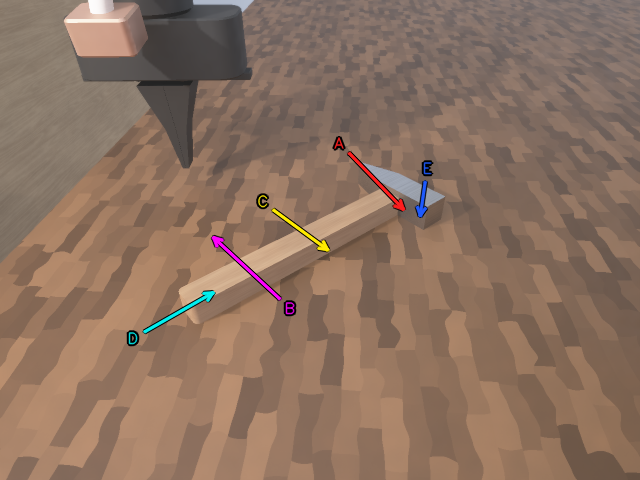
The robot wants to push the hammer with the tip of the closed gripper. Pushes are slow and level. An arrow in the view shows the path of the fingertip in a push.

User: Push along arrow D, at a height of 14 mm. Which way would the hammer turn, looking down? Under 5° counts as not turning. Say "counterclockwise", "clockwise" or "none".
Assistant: none

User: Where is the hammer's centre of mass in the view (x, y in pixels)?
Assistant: (390, 201)
